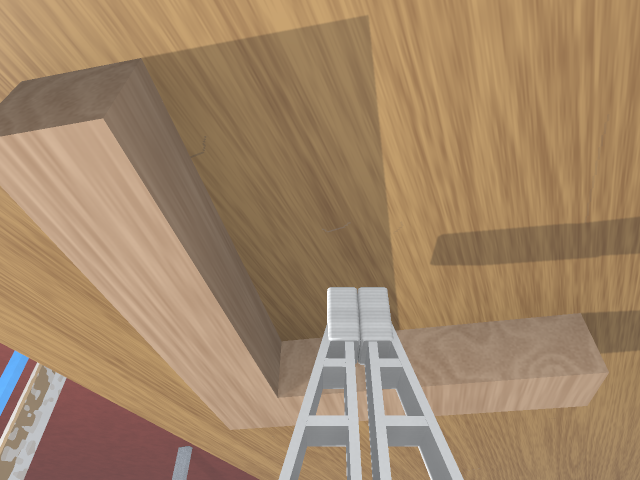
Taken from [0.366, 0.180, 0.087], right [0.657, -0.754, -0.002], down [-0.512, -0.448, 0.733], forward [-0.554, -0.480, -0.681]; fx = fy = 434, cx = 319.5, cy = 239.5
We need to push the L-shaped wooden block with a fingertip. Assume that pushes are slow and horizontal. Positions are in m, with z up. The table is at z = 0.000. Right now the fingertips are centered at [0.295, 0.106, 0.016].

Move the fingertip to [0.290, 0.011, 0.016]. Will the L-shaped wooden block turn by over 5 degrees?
Yes.

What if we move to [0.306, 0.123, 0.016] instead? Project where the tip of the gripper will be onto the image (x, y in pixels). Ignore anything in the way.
[334, 256]
